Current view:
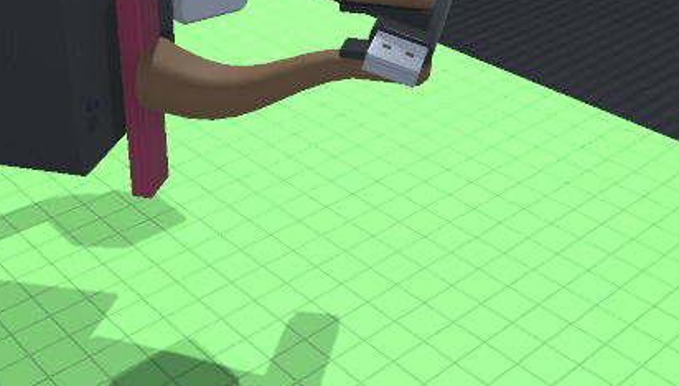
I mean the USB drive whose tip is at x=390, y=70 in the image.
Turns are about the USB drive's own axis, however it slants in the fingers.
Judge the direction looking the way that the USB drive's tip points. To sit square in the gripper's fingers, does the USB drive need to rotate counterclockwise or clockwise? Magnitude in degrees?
Clockwise, 15.1 degrees
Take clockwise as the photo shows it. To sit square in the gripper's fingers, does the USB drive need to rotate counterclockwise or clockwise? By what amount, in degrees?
Counterclockwise, 15.1 degrees
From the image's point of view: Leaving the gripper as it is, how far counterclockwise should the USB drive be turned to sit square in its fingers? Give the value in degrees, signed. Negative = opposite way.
15.1
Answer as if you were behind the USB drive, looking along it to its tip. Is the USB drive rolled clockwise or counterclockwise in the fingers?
Counterclockwise
